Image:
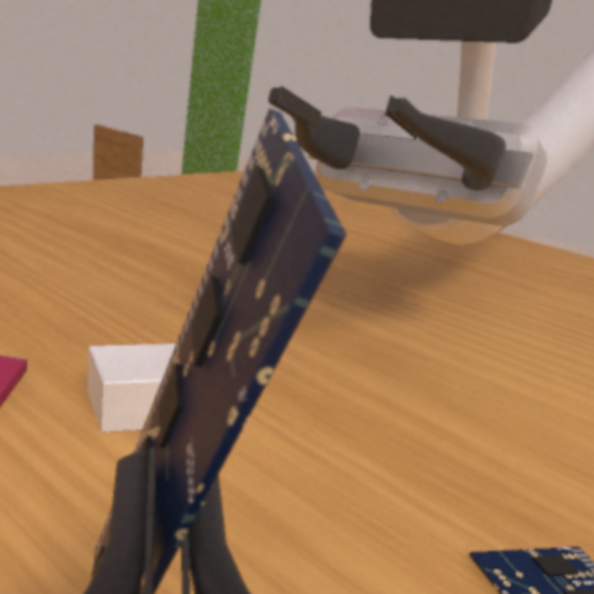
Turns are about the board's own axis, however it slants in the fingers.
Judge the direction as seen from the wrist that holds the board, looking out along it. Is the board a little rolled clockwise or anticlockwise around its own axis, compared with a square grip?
clockwise
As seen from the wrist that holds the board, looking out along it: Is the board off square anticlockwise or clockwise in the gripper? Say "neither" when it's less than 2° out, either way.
clockwise
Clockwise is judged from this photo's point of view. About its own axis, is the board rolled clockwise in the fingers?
yes
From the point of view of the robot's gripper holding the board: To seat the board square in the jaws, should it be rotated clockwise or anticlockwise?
anticlockwise
